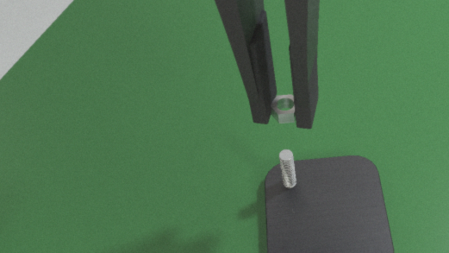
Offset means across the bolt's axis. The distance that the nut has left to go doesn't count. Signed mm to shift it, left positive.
2.1 mm

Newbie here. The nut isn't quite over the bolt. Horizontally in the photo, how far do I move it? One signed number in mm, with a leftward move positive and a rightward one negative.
+2.1 mm

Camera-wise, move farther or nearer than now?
Farther
